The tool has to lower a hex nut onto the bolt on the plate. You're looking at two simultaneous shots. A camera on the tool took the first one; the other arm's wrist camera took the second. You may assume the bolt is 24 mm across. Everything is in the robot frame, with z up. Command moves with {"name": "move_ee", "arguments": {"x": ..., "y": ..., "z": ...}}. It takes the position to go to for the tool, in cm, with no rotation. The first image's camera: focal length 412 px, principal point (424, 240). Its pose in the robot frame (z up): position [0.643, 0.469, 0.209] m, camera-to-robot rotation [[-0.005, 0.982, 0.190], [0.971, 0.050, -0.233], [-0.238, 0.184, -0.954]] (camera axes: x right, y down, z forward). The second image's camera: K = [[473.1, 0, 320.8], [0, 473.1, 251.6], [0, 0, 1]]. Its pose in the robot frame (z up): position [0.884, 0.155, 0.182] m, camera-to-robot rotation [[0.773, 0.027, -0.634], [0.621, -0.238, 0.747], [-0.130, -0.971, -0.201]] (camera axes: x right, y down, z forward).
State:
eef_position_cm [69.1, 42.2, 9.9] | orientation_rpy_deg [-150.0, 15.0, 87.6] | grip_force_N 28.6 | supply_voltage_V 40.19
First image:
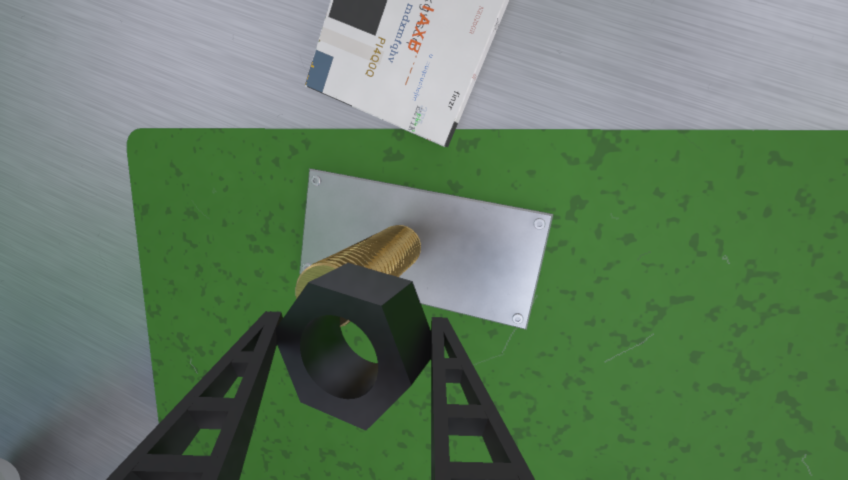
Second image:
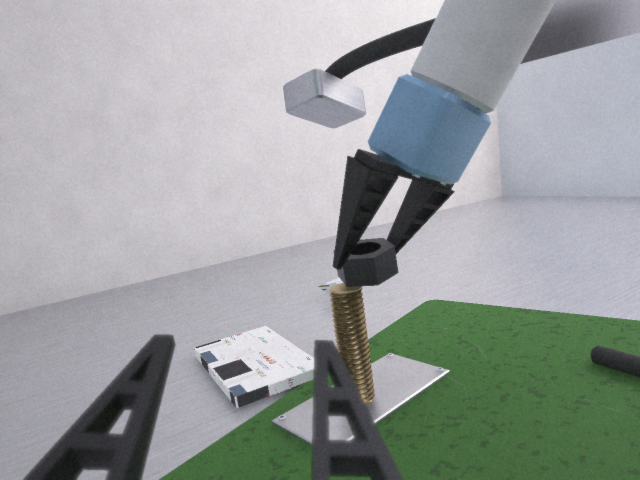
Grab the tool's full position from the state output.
[69.1, 42.2, 9.9]
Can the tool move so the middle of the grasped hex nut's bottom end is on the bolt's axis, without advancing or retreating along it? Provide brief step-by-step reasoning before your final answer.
Now at [69.1, 42.2, 9.9]
Move by [-0.7, -1.8, 0.0]
x: 69.1 - 0.7 = 68.4
y: 42.2 - 1.8 = 40.4
z: 9.9 + 0.0 = 9.9
Answer: {"name": "move_ee", "arguments": {"x": 68.4, "y": 40.4, "z": 9.9}}
